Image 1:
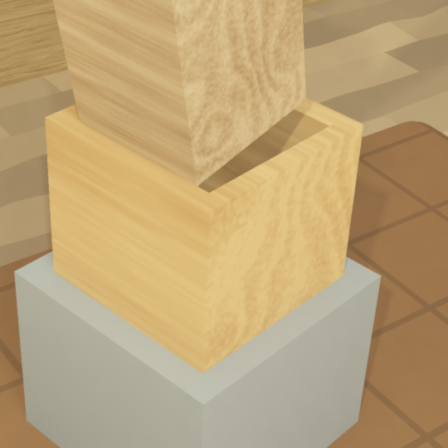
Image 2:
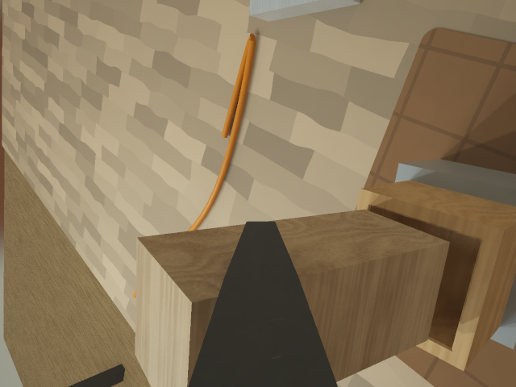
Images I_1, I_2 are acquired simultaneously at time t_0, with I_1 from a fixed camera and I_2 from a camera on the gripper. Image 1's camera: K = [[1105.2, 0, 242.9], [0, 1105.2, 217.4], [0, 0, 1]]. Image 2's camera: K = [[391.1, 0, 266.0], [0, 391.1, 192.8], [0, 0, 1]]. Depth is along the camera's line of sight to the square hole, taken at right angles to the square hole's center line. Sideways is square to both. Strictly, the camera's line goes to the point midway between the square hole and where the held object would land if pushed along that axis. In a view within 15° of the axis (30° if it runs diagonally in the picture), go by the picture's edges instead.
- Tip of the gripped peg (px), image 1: [192, 110]
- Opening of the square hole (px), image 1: [205, 120]
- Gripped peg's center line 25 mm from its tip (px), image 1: [181, 26]
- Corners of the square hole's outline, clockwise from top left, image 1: [79, 118], [203, 63], [329, 123], [208, 190]
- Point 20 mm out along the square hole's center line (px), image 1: [208, 49]
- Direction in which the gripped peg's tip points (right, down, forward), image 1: [0.07, 0.72, 0.70]
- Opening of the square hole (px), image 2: [408, 273]
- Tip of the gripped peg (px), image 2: [394, 270]
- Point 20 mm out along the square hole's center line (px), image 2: [384, 286]
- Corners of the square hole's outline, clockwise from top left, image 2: [370, 205], [480, 240], [451, 349], [352, 298]
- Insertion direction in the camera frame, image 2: [0.70, -0.10, 0.71]
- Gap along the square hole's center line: 4 mm
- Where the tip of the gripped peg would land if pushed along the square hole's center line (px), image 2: [398, 267]
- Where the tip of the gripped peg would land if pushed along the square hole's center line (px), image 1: [192, 125]

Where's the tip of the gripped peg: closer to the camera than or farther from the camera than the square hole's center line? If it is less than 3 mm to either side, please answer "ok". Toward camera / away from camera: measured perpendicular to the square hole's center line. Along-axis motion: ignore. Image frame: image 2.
ok

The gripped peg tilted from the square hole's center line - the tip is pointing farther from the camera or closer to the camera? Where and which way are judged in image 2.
Closer

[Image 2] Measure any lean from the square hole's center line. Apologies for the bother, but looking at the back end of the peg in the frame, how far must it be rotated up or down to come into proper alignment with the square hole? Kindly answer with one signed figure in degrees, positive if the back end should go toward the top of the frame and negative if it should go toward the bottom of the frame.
-8°

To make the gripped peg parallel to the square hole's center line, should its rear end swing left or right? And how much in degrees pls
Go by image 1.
Right, 7 degrees

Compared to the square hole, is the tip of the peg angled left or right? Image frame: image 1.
Right.

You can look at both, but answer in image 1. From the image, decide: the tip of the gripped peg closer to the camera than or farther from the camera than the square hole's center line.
Closer
